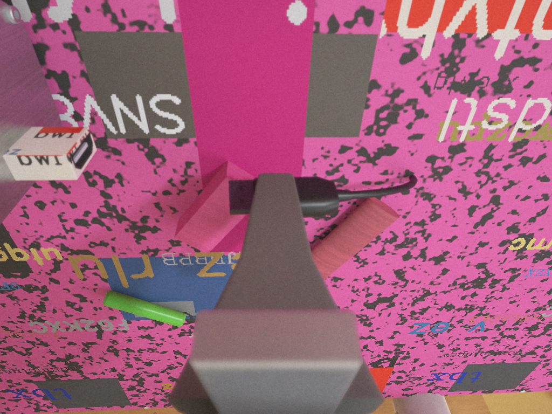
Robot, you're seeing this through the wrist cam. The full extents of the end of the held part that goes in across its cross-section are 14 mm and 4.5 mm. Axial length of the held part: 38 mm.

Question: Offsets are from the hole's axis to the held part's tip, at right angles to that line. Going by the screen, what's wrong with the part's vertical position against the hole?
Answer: It's low
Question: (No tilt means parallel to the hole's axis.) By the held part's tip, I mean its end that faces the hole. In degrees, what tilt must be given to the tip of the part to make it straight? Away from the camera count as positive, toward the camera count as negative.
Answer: +5°
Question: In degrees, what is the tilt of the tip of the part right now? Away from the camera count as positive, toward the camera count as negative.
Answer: -5°
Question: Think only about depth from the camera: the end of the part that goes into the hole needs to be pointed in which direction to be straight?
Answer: Away from the camera
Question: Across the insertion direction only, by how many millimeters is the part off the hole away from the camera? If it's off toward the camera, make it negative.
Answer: +3 mm
